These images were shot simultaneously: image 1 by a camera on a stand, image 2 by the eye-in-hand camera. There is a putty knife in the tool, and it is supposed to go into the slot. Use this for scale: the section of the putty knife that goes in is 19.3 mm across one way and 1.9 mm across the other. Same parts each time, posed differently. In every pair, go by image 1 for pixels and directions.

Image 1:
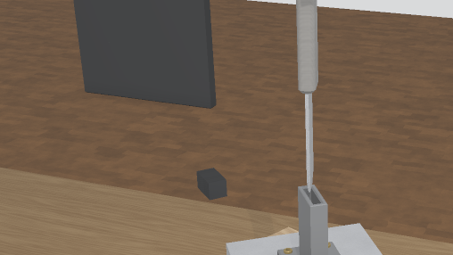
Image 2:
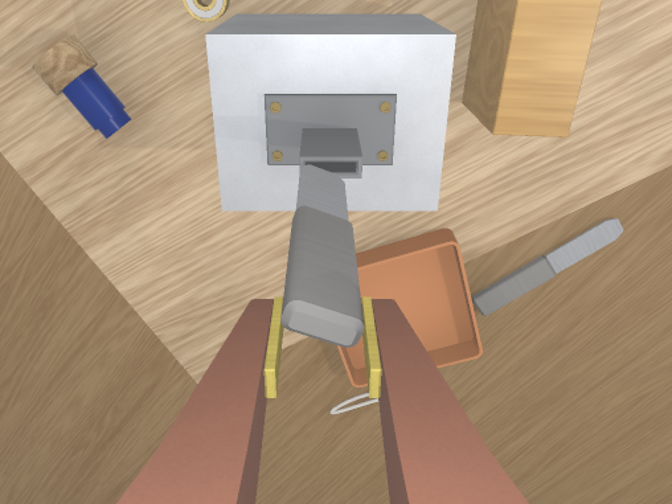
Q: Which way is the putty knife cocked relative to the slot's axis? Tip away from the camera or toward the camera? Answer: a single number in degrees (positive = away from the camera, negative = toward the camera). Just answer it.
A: 0.0
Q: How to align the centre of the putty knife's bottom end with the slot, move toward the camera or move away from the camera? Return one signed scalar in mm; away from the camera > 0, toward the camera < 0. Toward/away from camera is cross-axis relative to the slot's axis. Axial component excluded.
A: -3.5
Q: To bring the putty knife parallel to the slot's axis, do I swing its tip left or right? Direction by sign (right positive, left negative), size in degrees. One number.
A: 0.0
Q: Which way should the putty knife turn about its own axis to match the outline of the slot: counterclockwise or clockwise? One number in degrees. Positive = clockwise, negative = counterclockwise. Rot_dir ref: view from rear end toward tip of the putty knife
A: -20.6
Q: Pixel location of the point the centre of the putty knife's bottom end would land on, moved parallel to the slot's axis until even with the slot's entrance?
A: (310, 192)

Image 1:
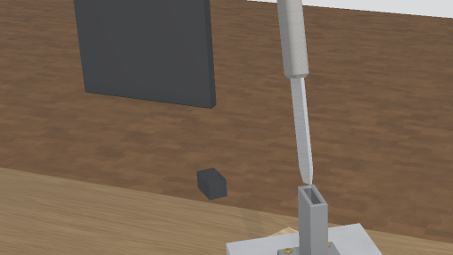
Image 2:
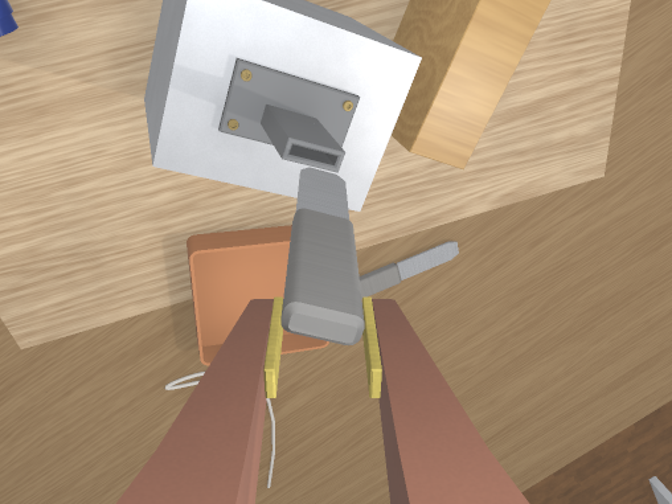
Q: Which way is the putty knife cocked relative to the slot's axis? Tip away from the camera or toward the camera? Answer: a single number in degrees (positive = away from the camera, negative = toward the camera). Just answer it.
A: -16.3
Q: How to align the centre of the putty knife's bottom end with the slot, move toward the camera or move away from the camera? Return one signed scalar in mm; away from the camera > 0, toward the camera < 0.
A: 3.4
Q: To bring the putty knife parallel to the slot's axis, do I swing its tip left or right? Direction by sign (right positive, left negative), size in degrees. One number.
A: -4.5
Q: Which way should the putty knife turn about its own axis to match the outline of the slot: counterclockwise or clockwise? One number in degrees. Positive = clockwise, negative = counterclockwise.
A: 4.0
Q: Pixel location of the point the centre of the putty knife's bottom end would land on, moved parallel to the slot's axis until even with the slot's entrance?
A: (307, 197)

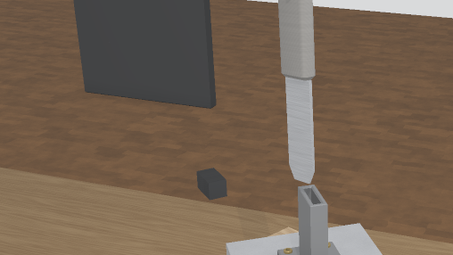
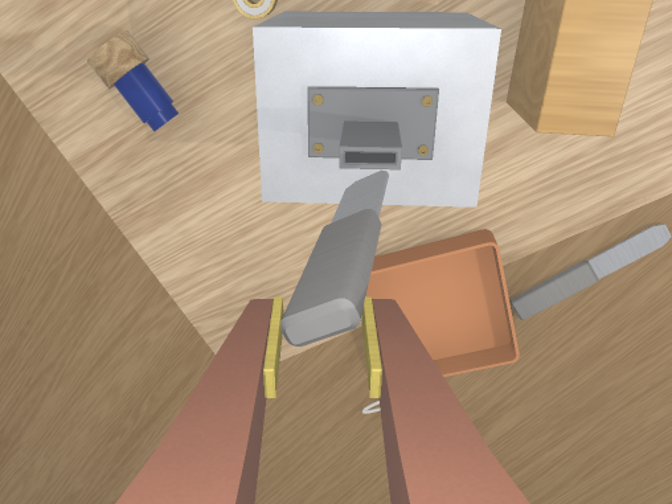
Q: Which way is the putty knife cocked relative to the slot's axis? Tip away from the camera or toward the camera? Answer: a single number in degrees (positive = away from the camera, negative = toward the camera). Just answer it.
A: -5.4
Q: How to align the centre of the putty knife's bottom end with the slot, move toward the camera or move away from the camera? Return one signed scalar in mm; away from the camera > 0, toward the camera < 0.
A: 1.1
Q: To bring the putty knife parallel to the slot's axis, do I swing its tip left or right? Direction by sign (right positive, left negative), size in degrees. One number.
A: -0.9
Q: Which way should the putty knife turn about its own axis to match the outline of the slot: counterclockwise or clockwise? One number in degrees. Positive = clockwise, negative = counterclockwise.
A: 26.7
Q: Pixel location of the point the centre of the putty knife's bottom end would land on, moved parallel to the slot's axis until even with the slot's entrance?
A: (302, 196)

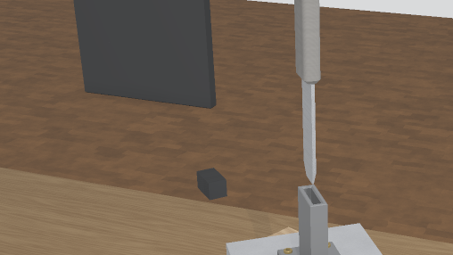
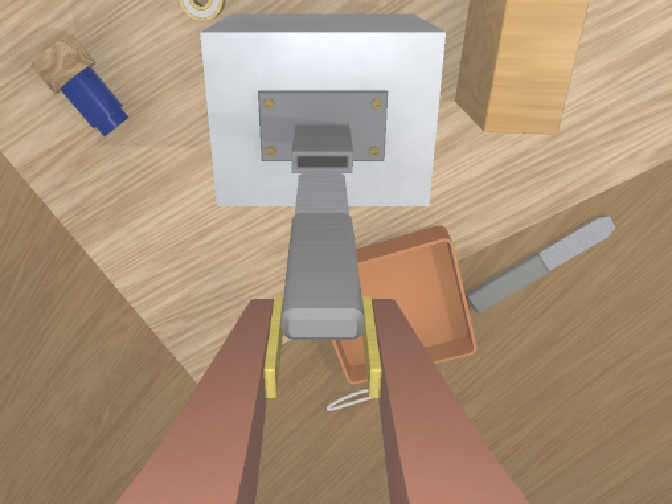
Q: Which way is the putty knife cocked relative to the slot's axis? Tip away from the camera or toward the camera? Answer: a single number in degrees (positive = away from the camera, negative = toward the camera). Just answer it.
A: 0.2
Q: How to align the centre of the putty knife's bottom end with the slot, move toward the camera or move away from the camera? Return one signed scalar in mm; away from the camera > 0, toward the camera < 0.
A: 0.1
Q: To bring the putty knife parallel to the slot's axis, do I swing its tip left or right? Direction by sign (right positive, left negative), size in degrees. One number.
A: 0.1
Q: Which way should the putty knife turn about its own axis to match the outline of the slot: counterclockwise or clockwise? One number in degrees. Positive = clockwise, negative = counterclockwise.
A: 0.0
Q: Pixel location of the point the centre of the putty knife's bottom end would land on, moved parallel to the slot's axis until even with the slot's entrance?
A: (310, 195)

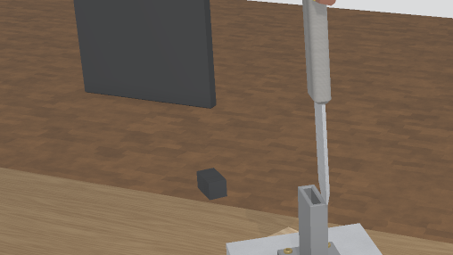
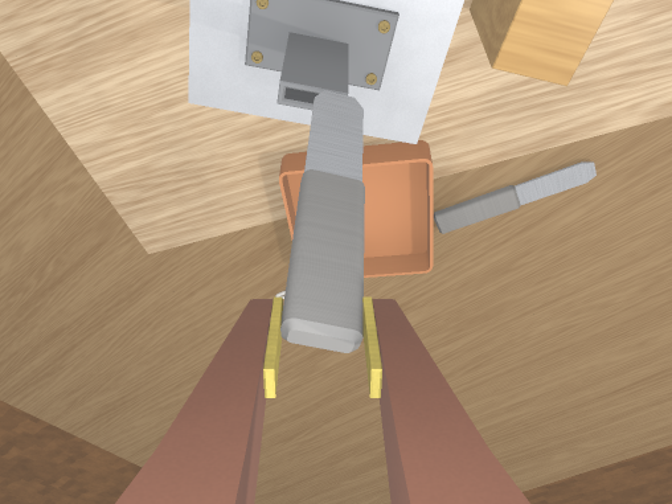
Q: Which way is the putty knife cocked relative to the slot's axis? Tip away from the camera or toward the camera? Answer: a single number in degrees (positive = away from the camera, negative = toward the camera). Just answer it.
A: -0.4
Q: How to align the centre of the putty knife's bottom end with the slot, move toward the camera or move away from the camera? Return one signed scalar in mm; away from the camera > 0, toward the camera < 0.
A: 8.8
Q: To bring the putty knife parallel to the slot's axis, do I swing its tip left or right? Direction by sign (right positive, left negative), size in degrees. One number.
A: -2.1
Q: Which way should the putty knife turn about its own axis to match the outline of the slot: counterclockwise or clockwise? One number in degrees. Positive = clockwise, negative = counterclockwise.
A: -3.1
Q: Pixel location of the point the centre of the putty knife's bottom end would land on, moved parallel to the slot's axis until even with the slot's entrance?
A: (324, 201)
